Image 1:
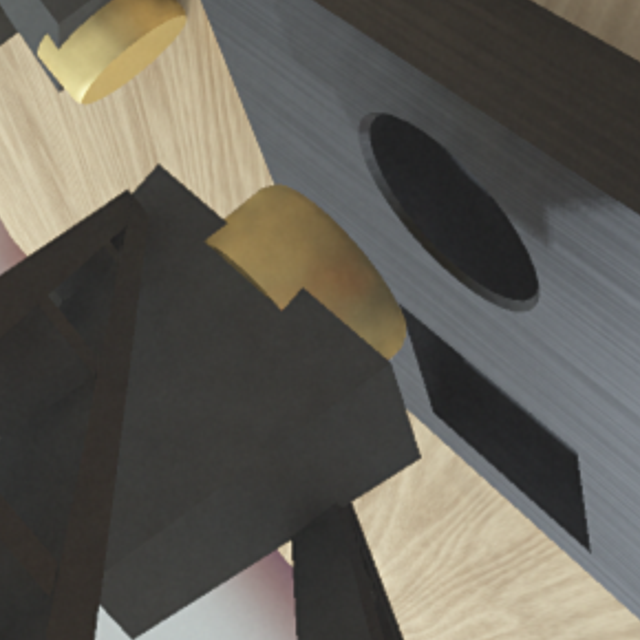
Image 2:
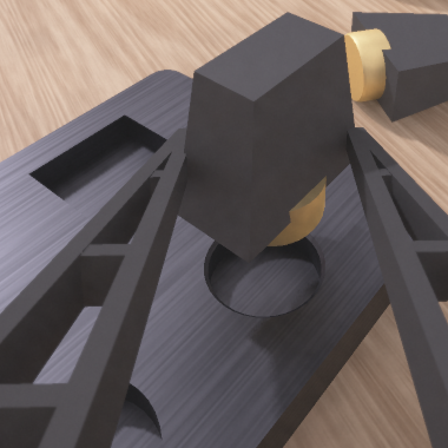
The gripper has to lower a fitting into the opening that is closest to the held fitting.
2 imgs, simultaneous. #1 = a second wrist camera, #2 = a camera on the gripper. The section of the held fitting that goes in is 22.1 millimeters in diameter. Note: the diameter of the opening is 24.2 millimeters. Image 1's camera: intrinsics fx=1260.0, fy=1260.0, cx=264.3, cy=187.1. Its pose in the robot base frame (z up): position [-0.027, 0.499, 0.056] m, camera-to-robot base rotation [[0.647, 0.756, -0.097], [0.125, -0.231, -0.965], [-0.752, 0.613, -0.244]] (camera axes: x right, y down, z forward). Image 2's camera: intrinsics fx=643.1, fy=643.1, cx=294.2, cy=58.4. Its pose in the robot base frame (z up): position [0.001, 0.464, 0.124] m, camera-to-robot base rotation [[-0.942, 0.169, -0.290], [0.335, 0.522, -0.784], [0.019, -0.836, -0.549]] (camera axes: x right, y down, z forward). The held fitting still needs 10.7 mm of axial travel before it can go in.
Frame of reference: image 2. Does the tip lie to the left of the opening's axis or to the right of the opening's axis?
Right
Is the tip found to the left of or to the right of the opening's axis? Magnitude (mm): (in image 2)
Right, 2 mm
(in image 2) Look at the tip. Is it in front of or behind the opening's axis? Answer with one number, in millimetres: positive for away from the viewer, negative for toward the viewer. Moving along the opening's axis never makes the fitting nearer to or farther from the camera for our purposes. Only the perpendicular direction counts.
6
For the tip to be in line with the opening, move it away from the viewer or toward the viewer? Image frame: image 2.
Toward
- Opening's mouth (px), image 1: (444, 213)
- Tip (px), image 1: (335, 263)
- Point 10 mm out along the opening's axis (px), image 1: (373, 275)
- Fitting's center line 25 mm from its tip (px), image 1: (151, 421)
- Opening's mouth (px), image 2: (264, 264)
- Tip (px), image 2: (272, 206)
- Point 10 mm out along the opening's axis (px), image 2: (264, 231)
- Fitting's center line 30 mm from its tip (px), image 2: (272, 94)
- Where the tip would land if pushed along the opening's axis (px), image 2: (272, 241)
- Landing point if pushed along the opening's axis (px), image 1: (410, 200)
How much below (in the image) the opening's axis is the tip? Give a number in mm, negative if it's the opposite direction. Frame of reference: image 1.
-3
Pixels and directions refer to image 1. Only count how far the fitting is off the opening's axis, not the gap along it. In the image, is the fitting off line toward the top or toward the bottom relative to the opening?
Toward the top
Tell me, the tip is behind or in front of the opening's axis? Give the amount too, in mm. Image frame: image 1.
Behind, 5 mm
